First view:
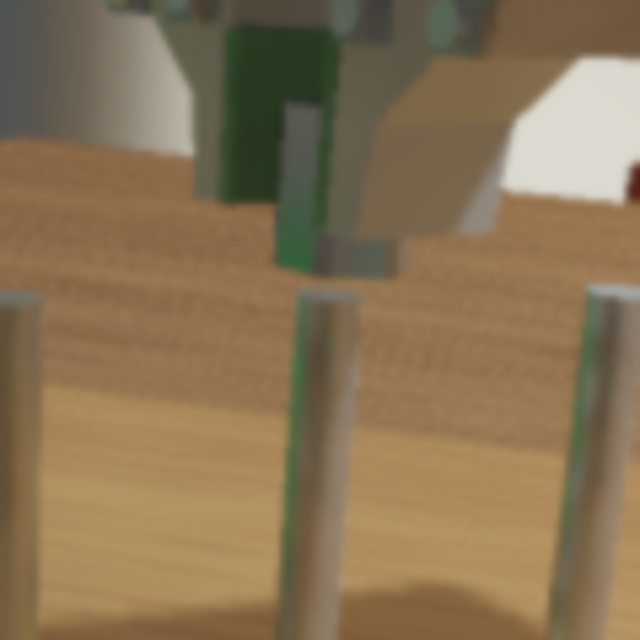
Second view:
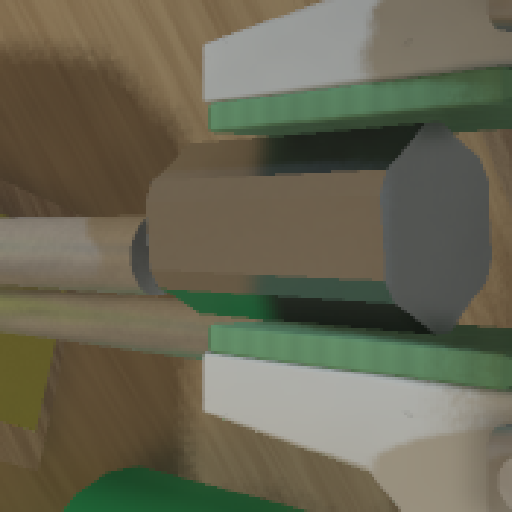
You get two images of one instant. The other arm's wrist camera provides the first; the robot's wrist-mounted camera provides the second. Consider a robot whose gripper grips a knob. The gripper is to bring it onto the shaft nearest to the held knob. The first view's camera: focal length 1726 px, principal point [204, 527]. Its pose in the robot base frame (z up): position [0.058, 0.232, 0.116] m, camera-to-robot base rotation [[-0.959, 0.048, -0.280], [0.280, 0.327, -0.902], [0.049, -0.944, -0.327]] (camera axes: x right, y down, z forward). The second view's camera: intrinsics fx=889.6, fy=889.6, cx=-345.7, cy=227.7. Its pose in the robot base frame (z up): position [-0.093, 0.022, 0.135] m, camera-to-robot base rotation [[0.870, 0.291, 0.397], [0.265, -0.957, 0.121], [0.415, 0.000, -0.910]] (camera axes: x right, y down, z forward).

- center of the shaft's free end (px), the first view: [330, 294]
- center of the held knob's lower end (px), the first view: [341, 268]
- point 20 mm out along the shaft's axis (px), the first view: [342, 121]
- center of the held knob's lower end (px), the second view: [198, 228]
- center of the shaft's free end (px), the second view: [157, 255]
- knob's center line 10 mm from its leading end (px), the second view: [313, 228]
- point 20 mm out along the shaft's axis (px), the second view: [398, 263]
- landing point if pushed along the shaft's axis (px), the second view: [162, 228]
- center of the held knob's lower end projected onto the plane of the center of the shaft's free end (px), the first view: [339, 299]
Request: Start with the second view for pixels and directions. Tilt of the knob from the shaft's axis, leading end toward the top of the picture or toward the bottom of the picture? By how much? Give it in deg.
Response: 0°
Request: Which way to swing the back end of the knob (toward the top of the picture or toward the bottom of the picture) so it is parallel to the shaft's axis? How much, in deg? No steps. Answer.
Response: 0°
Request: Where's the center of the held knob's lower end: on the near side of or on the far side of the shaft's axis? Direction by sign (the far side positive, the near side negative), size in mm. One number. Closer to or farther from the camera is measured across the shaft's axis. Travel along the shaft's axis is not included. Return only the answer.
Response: 0.7
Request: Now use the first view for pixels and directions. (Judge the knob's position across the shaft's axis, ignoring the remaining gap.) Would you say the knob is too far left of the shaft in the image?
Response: No
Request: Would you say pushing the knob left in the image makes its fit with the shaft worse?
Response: No
